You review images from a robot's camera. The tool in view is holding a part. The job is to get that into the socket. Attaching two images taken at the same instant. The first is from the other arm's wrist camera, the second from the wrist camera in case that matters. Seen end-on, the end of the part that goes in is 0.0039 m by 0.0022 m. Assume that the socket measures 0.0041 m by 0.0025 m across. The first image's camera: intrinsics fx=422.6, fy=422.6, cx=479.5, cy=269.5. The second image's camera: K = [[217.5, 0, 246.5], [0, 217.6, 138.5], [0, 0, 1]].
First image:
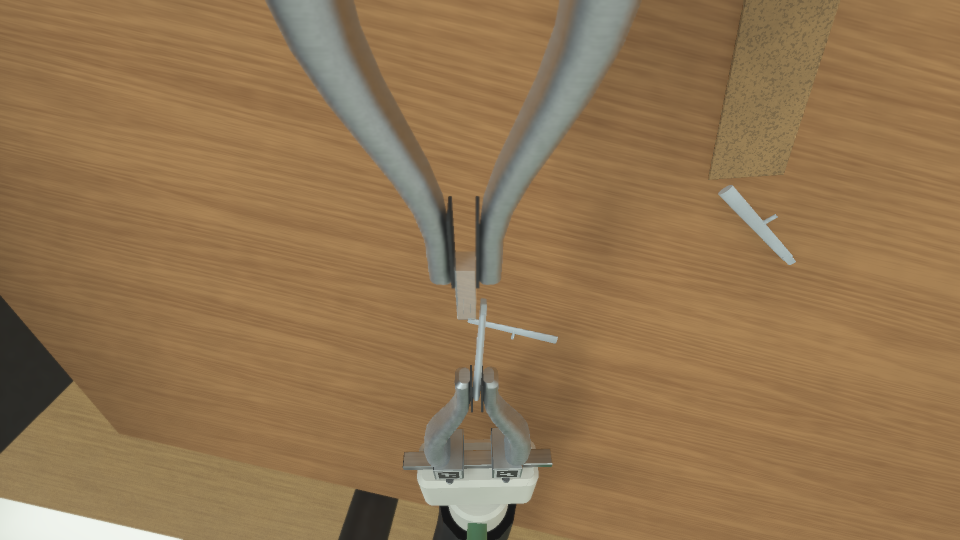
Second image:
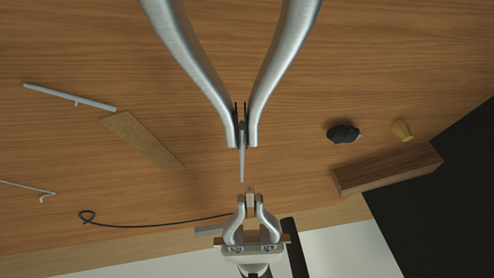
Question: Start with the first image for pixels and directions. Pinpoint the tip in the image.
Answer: [484, 301]

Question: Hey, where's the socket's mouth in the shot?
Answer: [467, 310]

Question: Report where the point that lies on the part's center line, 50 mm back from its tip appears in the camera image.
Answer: [477, 377]

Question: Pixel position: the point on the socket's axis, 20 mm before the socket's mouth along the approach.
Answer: [468, 342]

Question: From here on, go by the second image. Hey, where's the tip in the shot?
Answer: [241, 180]

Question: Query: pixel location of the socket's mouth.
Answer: [249, 188]

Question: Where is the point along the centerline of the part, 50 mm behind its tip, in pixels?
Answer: [241, 140]

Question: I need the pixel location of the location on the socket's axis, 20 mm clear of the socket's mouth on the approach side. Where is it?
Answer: [248, 174]

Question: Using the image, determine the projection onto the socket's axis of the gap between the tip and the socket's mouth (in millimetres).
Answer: 2.5 mm

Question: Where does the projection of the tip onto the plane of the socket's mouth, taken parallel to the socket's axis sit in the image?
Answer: [241, 182]

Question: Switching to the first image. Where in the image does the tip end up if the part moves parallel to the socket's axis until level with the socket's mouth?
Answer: [484, 297]

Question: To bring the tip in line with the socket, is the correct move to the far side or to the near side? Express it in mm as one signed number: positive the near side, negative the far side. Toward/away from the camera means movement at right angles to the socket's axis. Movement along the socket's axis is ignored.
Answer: 5.4

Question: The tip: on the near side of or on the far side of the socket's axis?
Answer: far side

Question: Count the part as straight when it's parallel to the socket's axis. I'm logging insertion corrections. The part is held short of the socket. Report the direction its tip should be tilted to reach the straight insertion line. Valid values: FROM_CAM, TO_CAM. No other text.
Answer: TO_CAM

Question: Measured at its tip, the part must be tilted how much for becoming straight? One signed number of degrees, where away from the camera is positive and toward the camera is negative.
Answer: -3°
